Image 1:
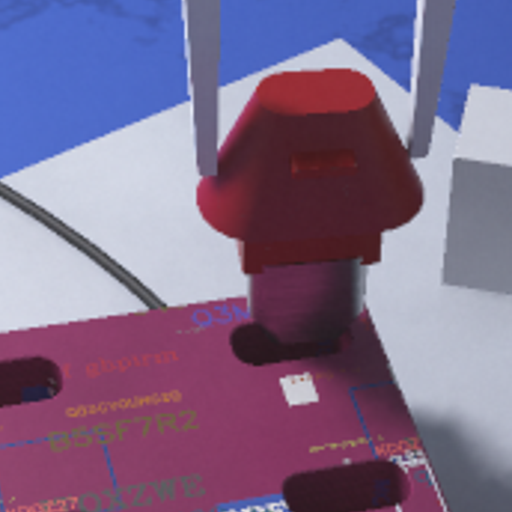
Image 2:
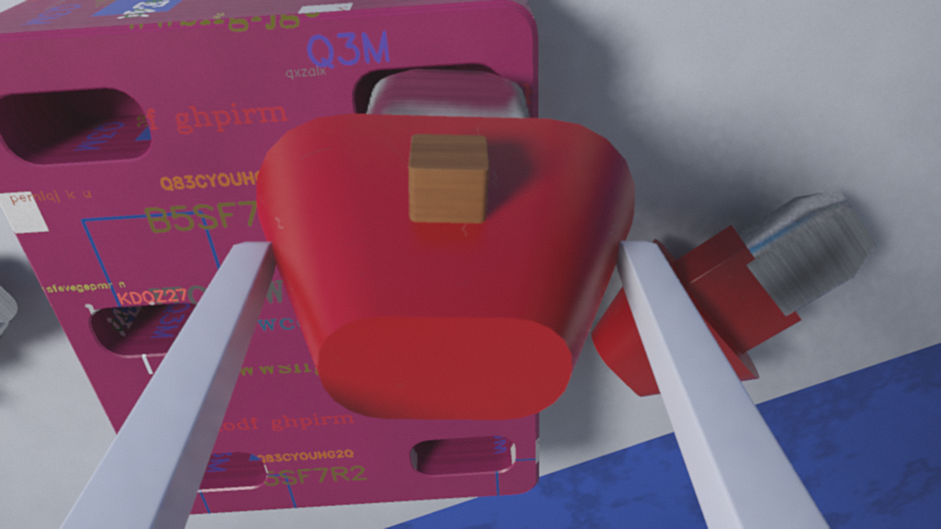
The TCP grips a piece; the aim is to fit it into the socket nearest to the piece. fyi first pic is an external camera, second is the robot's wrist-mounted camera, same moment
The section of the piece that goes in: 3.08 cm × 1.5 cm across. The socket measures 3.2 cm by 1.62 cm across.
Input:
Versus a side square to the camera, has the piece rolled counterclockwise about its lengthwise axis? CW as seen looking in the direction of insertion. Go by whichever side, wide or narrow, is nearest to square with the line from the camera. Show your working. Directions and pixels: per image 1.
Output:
Across its tip, its midline runs from (265, 332) to (343, 324)
Square to the camera, that would run from (265, 326) to (343, 330)
So it's rolled about 11° counterclockwise
Answer: yes
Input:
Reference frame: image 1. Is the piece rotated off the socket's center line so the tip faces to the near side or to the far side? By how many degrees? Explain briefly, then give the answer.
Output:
Tip at (304, 328)
50 mm back along its center line: (311, 189)
If it were straight, that would be at (311, 184)
The difference has a component of 4.9 px to the near side
At about 2.52 px/mm, that's 4.9 / 2.52 = 1.9 mm
Its back end leans asin(1.9 / 50) = 2° that way, so its tip points to the far side
Answer: far side, 2°
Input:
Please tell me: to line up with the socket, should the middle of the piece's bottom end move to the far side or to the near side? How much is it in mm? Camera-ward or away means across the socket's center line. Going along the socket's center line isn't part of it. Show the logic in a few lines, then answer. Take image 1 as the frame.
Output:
Image 1: tip at (304, 328), socket at (291, 337)
Image 2: tip at (448, 93), socket at (429, 104)
Let g be the gap along the axis, d the offset away from image 1's camera, and s the offset to the right in image 1
s ≈ 3.4 mm
In image 1 it looks 2.7 mm out along the axis: 0.73 g + 0.69 d = 2.7
In image 2 it looks -2.6 mm out along the axis: 0.35 g - 0.93 d + 0.13 s = -2.6
Solving: g = 0.4 mm, d = 3.4 mm
Answer: near side, 3.4 mm
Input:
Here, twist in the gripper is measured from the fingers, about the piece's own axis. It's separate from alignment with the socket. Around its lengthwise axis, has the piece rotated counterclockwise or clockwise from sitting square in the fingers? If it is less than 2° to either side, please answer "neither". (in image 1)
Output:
neither
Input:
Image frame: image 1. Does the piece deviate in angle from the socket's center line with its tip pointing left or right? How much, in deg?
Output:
0°
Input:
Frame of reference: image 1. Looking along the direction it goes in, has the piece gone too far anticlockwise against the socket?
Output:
No
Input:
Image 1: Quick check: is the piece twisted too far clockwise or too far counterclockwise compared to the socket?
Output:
clockwise
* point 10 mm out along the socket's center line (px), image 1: (292, 310)
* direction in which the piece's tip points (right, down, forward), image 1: [-0.10, 0.72, 0.68]
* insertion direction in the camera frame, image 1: [-0.10, 0.75, 0.65]
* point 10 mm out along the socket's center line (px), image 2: (428, 122)
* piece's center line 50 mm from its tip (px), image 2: (447, 219)
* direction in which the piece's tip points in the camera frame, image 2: [-0.02, -0.59, 0.81]
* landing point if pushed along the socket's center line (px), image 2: (448, 92)
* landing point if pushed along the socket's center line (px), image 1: (304, 329)
